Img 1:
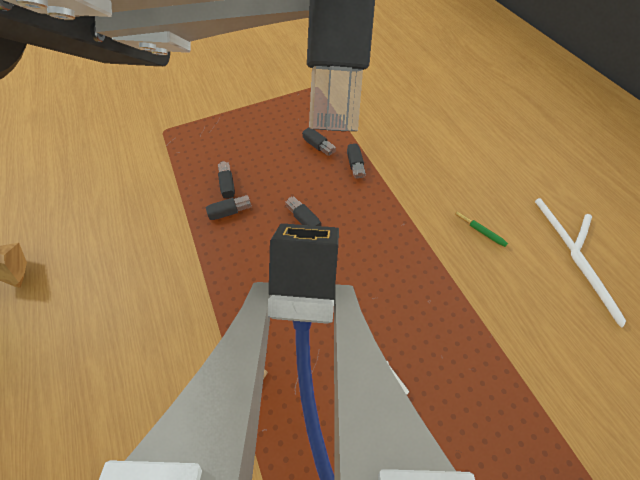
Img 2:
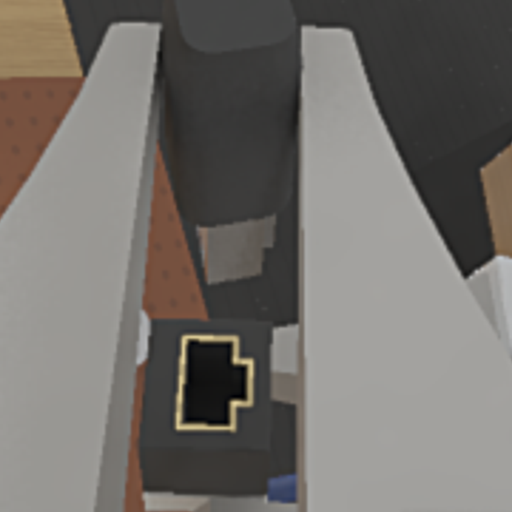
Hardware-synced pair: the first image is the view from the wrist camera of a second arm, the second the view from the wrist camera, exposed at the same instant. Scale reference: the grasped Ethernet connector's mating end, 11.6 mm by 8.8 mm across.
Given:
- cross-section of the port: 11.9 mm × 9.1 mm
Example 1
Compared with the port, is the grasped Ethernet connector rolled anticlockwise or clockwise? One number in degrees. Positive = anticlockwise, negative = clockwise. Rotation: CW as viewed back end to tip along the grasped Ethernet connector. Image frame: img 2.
13

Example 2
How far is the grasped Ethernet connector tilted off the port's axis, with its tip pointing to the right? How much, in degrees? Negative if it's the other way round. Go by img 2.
-1

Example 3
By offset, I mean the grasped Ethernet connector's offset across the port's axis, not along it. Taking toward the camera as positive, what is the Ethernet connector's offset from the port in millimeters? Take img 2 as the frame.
-5.2 mm

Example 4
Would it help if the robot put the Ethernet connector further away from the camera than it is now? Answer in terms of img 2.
No
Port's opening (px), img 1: [307, 232]
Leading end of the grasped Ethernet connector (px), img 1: [332, 129]
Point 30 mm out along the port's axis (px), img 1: [312, 124]
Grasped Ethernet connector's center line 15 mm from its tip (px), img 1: [337, 67]
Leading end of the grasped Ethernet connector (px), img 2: [225, 237]
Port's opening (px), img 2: [207, 381]
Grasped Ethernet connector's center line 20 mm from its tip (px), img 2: [228, 144]
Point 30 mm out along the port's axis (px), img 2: [204, 273]
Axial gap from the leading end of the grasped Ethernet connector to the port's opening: 28.9 mm
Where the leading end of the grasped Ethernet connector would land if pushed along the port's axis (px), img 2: [225, 343]
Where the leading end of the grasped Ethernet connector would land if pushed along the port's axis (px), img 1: [325, 236]

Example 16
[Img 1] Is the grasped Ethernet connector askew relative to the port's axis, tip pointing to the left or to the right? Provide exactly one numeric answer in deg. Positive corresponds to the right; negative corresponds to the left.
0
